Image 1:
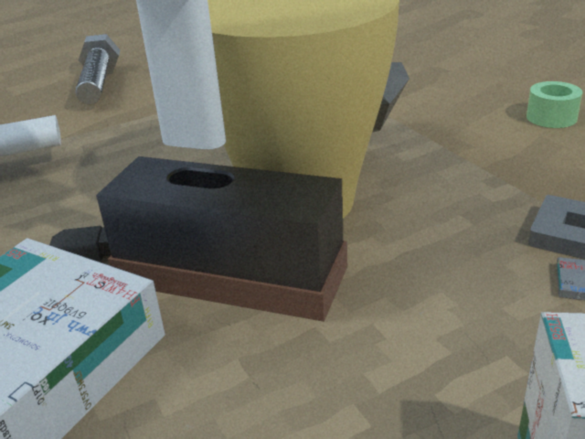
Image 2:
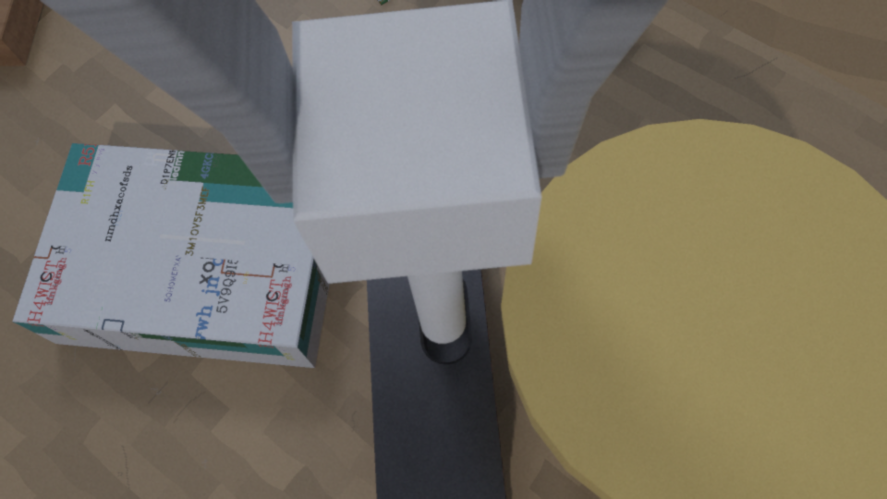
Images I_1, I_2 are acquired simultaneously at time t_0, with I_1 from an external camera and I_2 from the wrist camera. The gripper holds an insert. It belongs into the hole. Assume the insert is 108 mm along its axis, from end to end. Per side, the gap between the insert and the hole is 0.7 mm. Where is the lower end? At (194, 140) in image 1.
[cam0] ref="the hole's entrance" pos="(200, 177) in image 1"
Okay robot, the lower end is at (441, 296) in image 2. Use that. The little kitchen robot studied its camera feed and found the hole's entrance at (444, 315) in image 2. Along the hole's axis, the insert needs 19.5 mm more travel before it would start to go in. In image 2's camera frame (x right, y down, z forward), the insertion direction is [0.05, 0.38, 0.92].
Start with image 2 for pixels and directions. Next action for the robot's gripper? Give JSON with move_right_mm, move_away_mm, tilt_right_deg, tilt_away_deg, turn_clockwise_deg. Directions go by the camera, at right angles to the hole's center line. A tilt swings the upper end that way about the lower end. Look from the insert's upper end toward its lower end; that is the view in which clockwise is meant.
{"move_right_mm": 0.0, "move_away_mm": -0.1, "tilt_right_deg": 0, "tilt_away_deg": 0, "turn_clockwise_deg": 0}
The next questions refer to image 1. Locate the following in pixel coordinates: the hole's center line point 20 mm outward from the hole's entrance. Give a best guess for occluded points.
(194, 139)
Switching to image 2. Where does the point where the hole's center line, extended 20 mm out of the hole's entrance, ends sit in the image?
(441, 296)
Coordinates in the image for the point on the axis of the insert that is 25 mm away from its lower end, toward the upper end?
(436, 267)
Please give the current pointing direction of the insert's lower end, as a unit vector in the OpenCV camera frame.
[0.05, 0.38, 0.92]
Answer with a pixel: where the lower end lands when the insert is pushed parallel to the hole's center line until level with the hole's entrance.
(444, 315)
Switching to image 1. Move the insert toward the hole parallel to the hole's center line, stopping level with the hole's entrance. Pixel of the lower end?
(199, 177)
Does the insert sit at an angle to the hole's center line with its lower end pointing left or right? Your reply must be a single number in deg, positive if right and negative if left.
0.2
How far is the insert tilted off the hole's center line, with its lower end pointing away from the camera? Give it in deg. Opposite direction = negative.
0.0
